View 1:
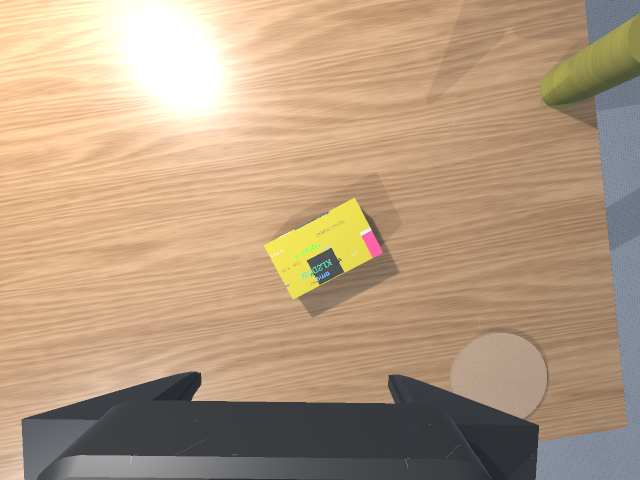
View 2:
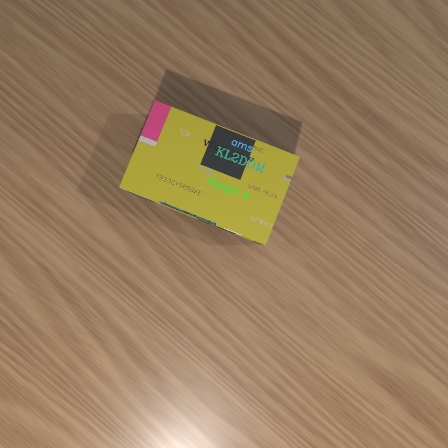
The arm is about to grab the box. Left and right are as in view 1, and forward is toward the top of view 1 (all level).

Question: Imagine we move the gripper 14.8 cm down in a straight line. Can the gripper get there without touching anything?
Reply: Yes.
